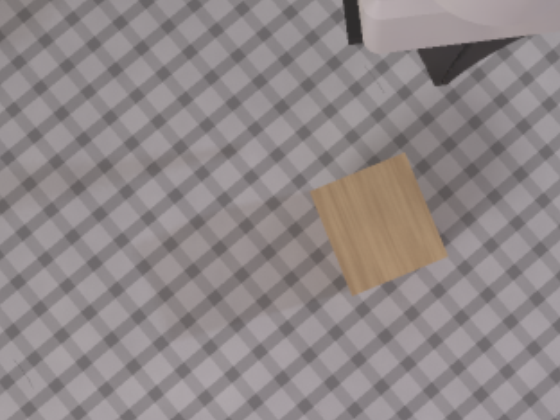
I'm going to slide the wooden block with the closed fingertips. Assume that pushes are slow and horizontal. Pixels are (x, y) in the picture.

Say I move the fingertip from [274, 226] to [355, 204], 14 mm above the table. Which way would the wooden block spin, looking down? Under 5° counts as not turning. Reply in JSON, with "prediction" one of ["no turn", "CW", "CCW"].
{"prediction": "CW"}
